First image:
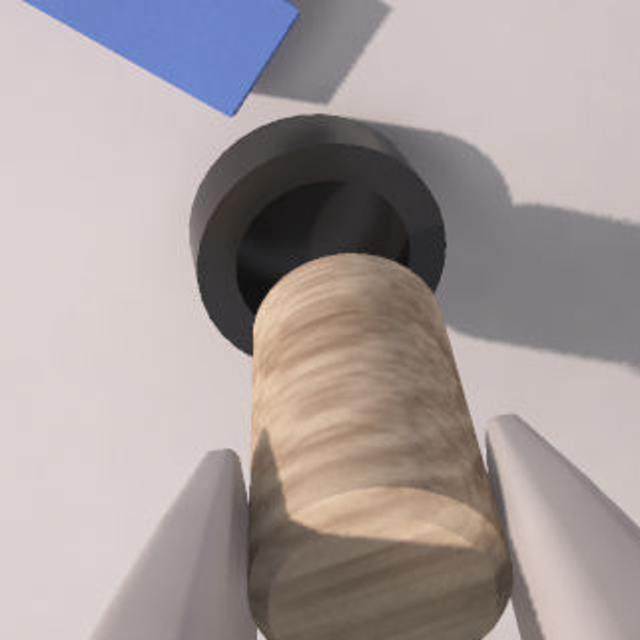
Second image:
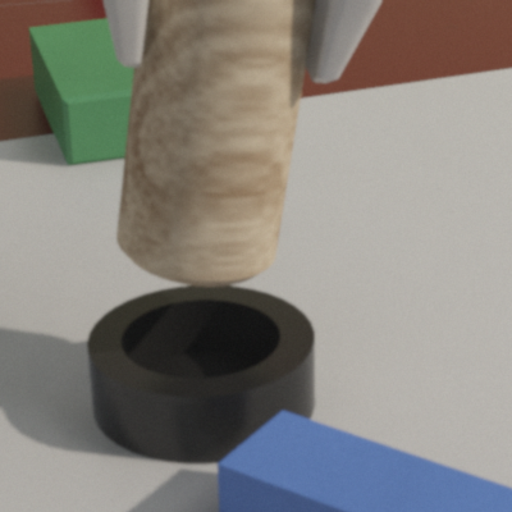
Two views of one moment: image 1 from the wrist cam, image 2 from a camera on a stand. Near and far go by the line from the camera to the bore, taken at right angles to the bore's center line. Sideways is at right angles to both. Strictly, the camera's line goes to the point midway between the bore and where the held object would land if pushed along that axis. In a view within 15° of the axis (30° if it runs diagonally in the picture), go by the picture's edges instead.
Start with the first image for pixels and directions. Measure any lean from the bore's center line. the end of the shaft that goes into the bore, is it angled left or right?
right
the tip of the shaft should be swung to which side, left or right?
left
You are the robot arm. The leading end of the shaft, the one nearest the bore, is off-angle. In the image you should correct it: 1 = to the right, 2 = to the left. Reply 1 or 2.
2
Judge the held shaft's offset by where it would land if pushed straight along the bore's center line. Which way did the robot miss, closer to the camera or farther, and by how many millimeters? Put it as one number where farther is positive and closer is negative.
+3.6 mm
